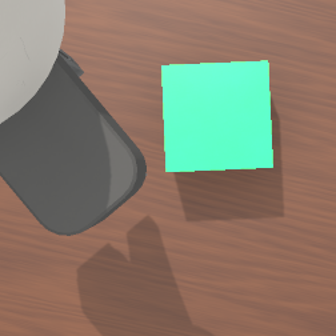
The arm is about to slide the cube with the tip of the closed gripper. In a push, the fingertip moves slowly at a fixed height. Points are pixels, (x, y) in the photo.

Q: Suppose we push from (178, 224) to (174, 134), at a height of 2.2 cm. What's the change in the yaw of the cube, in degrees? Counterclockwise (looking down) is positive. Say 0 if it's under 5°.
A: -32
